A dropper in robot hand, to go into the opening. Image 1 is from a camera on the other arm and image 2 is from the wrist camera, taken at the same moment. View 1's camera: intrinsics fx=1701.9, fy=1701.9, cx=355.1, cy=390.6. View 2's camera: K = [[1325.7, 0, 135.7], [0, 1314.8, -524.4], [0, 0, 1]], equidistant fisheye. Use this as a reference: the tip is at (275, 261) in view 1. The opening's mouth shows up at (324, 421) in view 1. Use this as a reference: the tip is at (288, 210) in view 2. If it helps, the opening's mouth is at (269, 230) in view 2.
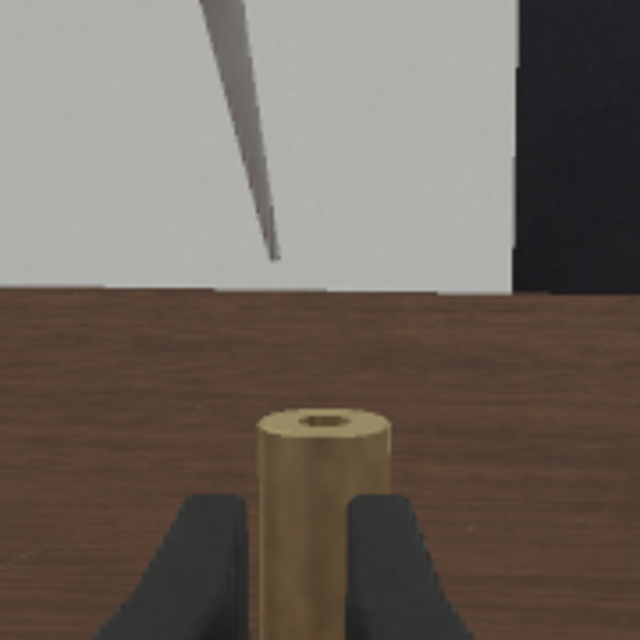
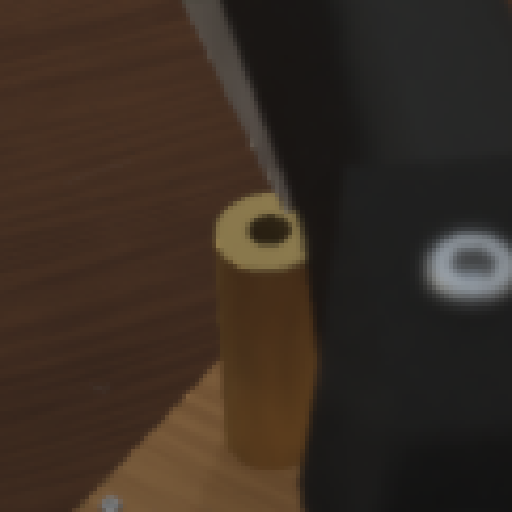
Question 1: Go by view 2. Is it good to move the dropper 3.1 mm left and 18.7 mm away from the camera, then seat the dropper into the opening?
Not yet. Tilt the dropper's top 13.1° right, pivoting on its tip. Then make that move, and guide it straight in.
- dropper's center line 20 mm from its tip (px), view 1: (244, 111)
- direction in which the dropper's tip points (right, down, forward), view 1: [0.20, 0.98, 0.08]
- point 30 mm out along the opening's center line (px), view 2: (266, 109)
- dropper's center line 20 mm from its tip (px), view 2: (255, 122)
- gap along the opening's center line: 25.4 mm
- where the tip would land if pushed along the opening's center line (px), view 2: (288, 309)
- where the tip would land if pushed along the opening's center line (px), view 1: (276, 448)

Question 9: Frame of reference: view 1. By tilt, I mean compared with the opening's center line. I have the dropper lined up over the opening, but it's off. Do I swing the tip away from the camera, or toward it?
Away from the camera.

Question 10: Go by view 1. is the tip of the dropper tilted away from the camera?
no
